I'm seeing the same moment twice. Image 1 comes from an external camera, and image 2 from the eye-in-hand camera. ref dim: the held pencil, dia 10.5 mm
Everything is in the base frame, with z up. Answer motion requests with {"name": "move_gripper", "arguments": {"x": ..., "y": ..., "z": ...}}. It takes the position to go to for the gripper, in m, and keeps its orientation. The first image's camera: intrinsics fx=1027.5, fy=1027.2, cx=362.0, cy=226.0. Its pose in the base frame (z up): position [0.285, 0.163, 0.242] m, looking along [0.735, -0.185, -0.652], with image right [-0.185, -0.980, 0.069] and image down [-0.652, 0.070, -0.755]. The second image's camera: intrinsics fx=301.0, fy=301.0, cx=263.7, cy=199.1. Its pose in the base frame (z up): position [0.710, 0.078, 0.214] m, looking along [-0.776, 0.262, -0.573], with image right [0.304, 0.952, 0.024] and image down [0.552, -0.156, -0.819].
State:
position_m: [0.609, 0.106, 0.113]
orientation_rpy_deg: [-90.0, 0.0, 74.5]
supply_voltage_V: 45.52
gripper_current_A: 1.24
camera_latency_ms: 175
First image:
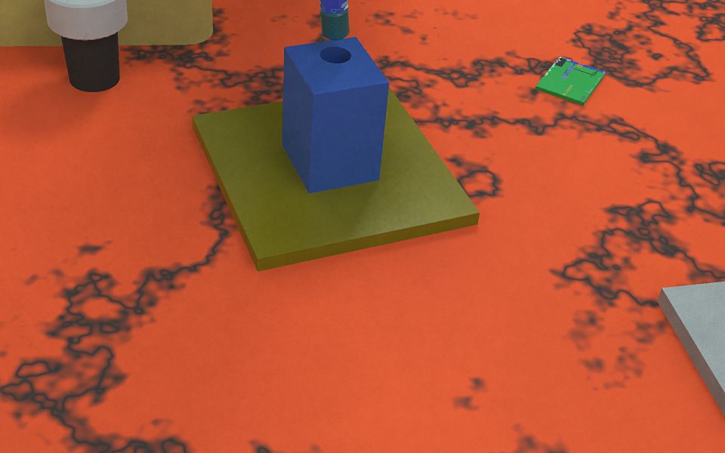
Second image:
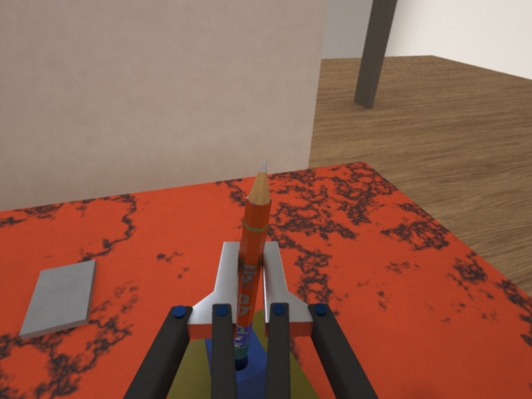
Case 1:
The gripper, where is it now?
[0.609, 0.106, 0.113]
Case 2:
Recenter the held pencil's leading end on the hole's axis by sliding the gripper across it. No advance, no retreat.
{"name": "move_gripper", "arguments": {"x": 0.609, "y": 0.106, "z": 0.113}}
